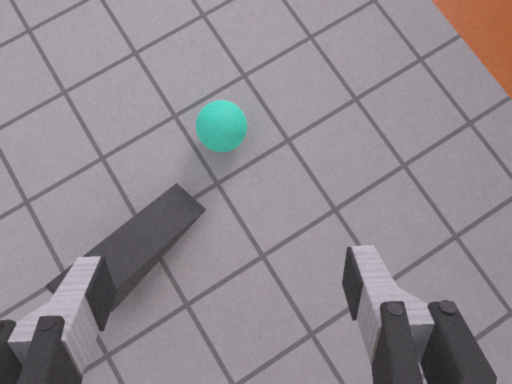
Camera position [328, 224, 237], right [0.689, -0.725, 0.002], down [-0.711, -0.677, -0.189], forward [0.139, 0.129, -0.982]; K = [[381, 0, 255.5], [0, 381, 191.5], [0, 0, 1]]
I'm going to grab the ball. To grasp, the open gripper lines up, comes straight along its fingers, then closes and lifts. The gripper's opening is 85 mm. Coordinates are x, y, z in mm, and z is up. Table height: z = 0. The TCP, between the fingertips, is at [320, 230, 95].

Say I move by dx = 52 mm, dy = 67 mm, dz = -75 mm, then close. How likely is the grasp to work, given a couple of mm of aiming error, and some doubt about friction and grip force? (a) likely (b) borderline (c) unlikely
b

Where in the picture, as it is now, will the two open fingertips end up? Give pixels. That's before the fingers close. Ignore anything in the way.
[145, 129] and [287, 123]

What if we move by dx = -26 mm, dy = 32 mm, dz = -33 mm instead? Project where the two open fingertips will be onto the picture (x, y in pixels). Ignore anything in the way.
[47, 266] and [236, 259]

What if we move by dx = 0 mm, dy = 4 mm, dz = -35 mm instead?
[133, 267] and [320, 259]

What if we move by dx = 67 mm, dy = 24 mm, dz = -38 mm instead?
[207, 139] and [378, 132]
